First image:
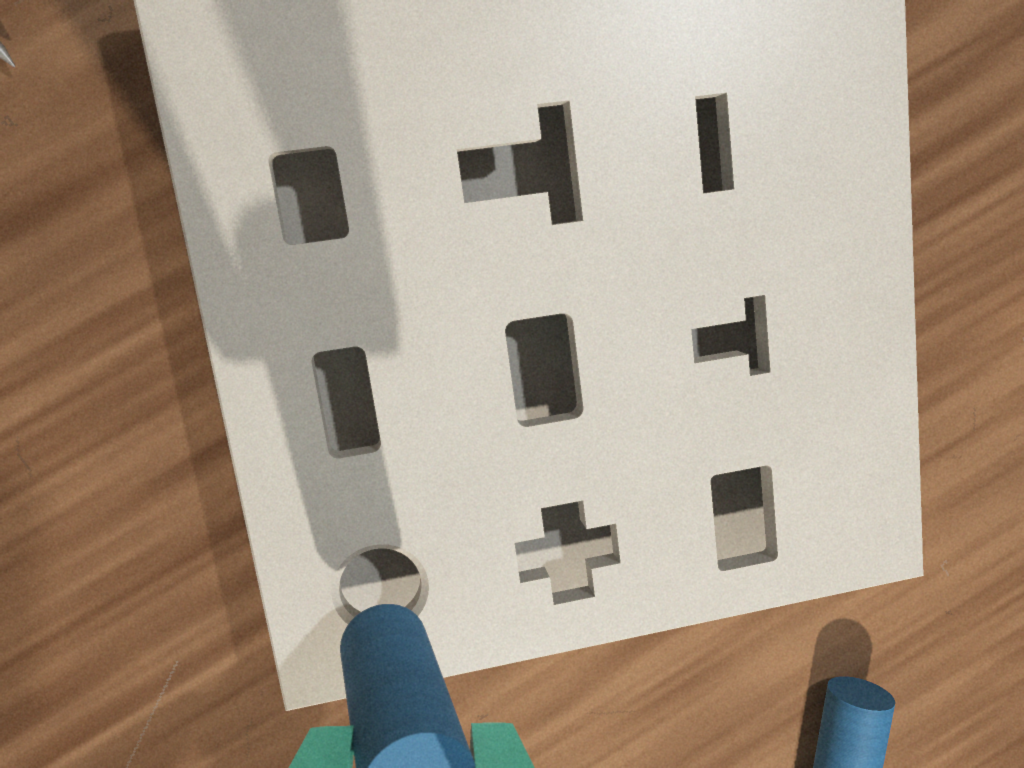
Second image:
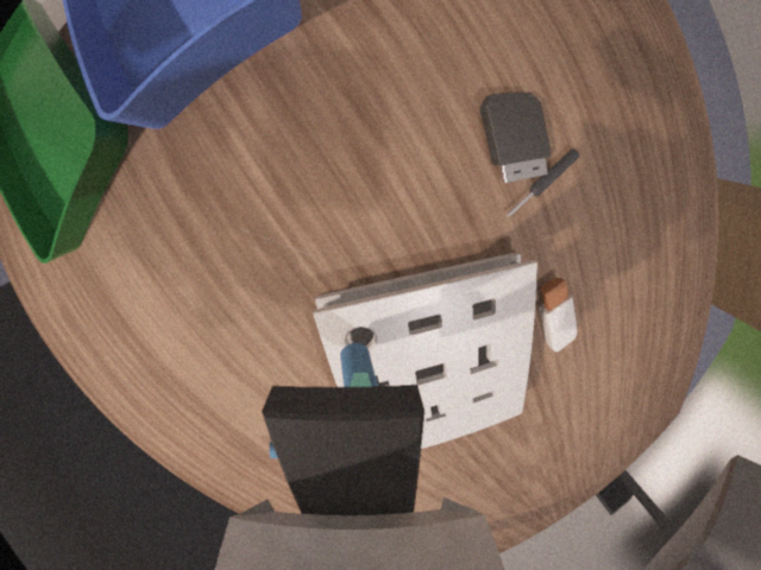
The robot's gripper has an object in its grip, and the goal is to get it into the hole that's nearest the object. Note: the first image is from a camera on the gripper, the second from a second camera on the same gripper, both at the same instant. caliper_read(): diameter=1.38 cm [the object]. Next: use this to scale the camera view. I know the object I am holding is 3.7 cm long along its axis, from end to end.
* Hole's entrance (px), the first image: (380, 589)
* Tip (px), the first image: (384, 644)
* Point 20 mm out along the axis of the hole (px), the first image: (381, 646)
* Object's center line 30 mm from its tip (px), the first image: (411, 753)
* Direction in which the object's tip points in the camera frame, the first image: [-0.27, -0.16, 0.95]
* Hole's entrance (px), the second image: (361, 340)
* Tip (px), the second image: (354, 354)
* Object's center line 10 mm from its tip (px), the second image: (357, 369)
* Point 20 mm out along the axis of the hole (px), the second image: (365, 363)
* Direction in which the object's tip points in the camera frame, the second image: [-0.23, -0.43, 0.87]
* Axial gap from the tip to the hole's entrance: 11.6 mm
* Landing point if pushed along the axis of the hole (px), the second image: (352, 341)
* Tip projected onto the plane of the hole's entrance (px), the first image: (383, 612)

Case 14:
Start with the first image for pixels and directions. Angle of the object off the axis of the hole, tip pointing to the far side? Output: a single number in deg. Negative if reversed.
1.4

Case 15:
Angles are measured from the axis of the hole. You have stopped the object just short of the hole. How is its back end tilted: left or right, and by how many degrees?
Right, 5.9°

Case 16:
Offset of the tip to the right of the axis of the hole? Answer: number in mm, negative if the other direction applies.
0.4

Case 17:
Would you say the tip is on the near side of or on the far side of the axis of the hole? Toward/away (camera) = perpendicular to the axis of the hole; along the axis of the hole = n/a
Far side

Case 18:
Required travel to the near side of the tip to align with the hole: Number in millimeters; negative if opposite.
4.1
